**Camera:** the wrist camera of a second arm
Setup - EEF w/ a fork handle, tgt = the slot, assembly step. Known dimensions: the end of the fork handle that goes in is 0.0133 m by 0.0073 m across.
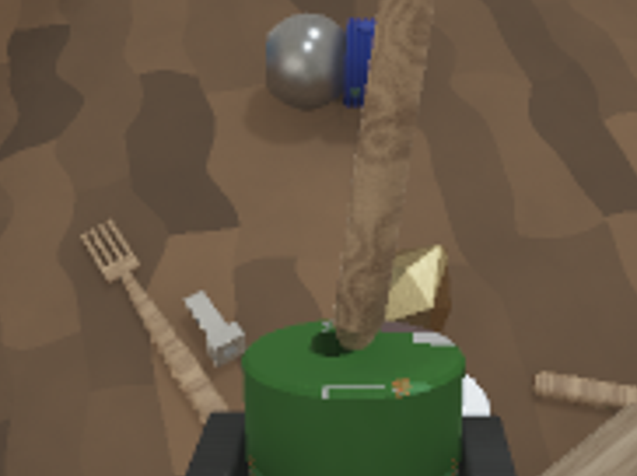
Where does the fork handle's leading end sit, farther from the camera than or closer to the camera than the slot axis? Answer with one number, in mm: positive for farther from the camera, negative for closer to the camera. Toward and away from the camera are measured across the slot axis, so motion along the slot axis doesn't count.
-5.3
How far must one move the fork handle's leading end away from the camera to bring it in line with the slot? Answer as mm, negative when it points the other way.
5.3
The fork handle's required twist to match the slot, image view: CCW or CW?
CCW
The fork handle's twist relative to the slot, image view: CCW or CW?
CW
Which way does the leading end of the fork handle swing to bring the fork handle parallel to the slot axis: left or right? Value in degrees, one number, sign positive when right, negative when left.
8
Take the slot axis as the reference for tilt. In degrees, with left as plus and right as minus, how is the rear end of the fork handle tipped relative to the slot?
-8°
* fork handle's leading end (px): [356, 342]
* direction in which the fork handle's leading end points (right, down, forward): [-0.15, 0.92, 0.37]
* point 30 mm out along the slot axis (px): [333, 183]
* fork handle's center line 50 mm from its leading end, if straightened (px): [358, 59]
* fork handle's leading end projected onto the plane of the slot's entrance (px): [356, 352]
